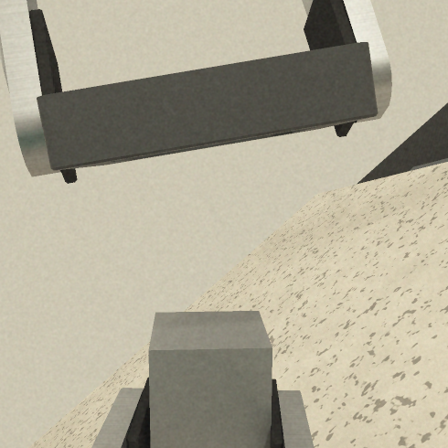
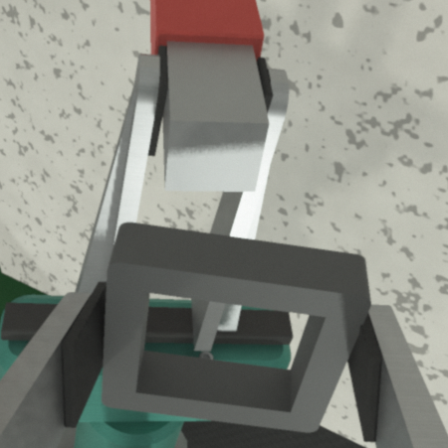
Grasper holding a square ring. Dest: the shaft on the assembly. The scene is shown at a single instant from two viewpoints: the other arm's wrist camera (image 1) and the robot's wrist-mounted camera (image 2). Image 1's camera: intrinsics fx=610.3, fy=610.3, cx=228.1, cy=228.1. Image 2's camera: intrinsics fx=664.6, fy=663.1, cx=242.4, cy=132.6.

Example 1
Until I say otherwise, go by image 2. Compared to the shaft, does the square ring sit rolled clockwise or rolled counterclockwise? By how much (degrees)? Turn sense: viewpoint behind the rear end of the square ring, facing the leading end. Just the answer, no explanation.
1° clockwise

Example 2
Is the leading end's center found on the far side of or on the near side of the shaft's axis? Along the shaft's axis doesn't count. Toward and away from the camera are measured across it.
Far side

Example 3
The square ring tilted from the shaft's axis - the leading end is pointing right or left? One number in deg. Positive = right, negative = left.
9

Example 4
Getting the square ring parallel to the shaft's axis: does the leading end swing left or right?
Left

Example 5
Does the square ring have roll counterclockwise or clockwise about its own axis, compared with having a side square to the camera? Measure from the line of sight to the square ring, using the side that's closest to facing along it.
Clockwise

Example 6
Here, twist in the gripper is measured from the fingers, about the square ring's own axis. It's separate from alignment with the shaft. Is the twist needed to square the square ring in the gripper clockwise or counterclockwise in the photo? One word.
counterclockwise

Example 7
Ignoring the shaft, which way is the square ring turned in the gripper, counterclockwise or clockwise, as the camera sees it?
It's turned clockwise in the gripper.

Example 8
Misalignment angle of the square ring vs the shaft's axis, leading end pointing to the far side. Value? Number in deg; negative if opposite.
5
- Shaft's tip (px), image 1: [209, 328]
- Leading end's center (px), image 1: [213, 145]
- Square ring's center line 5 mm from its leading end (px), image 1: [208, 112]
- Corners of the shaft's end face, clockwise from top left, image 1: [155, 312], [258, 310], [272, 347], [148, 350]
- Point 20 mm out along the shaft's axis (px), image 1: [208, 214]
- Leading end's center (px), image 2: [227, 314]
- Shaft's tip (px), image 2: [215, 158]
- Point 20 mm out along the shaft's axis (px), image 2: [224, 233]
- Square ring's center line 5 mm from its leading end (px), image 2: [225, 338]
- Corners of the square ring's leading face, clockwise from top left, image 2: [119, 218], [368, 254], [314, 391], [110, 364]
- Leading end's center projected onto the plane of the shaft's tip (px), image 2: [213, 186]
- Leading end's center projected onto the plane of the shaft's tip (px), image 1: [214, 345]

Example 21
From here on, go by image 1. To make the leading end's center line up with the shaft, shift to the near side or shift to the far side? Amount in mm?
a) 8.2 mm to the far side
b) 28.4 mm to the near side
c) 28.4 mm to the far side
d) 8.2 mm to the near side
a

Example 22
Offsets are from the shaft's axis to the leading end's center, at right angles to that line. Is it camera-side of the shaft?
Yes.
